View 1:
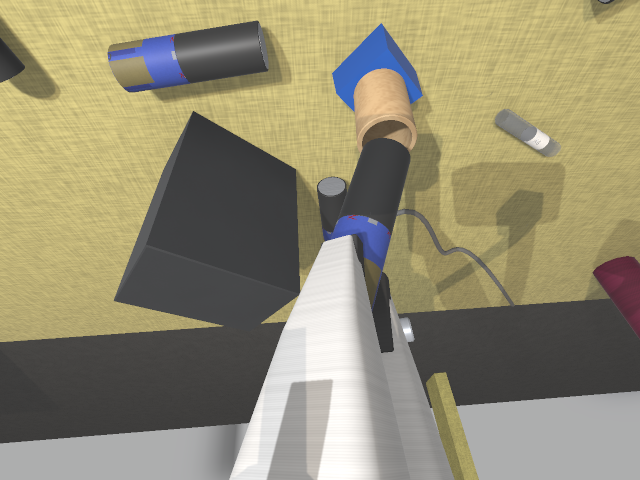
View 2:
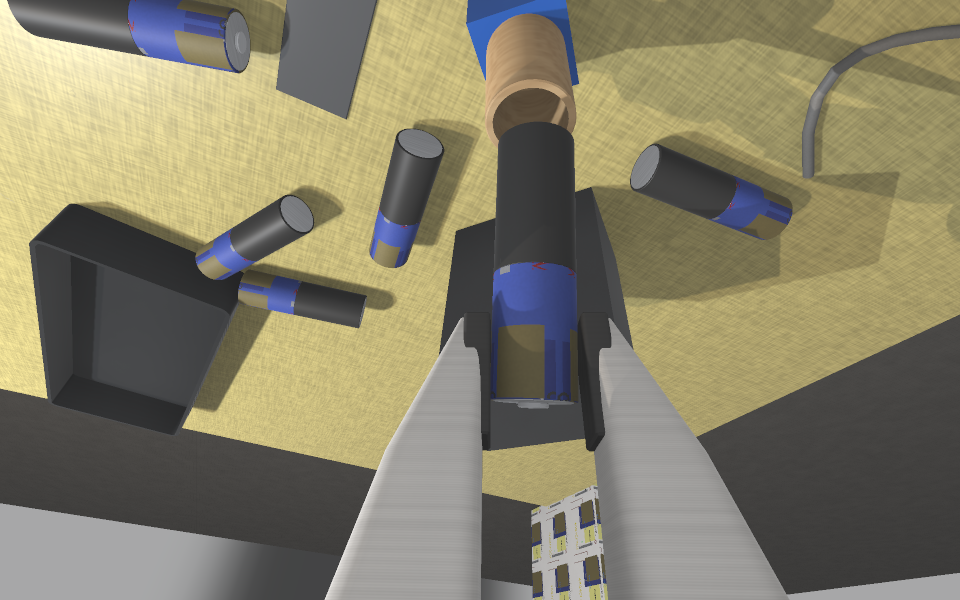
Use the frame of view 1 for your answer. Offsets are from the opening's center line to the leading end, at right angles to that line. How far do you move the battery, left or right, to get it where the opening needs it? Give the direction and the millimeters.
1 mm right

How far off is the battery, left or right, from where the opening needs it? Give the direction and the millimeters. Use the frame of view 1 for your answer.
1 mm left

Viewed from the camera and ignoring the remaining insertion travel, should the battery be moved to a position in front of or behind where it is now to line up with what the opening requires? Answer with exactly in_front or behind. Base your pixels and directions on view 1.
in_front

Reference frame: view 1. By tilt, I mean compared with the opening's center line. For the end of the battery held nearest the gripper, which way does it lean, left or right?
left

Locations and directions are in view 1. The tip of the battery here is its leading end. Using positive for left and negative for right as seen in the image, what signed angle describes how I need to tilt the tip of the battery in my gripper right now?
18.3°

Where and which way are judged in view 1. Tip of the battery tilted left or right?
Right

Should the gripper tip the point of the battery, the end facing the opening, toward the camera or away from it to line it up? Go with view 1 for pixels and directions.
Away from it

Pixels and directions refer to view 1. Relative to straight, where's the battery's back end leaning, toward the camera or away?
It's leaning away from the camera.
